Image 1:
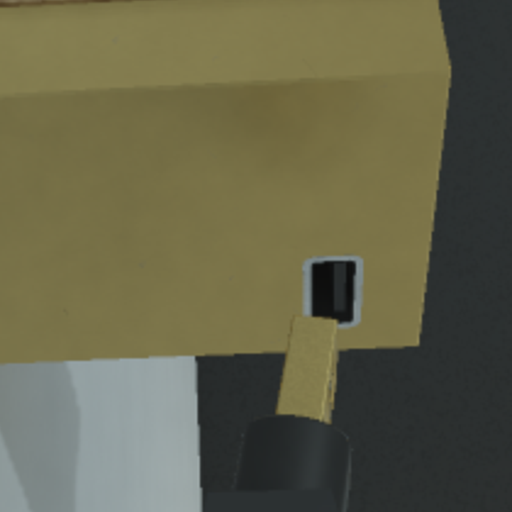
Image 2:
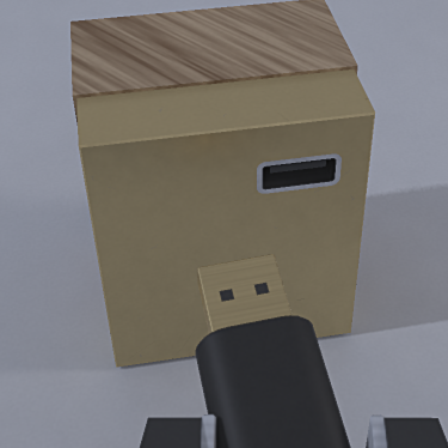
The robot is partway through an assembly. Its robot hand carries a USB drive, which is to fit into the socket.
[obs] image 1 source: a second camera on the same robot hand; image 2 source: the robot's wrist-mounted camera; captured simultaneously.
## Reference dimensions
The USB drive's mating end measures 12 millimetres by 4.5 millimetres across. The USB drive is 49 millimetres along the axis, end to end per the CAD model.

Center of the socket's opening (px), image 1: [332, 293]
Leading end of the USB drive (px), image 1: [315, 346]
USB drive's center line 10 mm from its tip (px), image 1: [301, 435]
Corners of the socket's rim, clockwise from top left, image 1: [310, 261], [356, 259], [353, 322], [310, 324]
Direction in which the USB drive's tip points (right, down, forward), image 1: [0.18, -0.79, 0.58]
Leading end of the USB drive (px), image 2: [235, 267]
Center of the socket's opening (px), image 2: [299, 173]
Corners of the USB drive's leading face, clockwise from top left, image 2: [196, 266], [274, 252], [272, 268], [197, 282]
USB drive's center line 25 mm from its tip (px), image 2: [275, 422]
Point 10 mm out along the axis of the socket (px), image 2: [312, 214]
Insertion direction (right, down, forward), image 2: [-0.18, -0.62, 0.76]
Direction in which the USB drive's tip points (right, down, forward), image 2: [-0.23, -0.76, 0.61]
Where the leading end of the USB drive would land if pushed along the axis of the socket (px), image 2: [219, 197]
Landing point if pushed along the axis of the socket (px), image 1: [305, 222]
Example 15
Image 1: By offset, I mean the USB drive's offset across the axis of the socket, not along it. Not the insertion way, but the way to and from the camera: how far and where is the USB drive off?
13.7 mm too close to the camera
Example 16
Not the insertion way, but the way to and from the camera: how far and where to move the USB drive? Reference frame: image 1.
13.7 mm farther from the camera
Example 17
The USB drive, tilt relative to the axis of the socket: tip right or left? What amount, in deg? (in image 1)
Right, 12°
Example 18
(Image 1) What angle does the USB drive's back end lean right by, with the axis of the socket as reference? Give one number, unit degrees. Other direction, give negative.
-12
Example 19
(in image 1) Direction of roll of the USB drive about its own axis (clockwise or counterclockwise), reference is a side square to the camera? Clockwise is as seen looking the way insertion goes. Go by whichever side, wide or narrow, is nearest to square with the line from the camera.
Counterclockwise
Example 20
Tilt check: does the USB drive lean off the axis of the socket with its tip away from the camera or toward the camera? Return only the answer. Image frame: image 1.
Toward
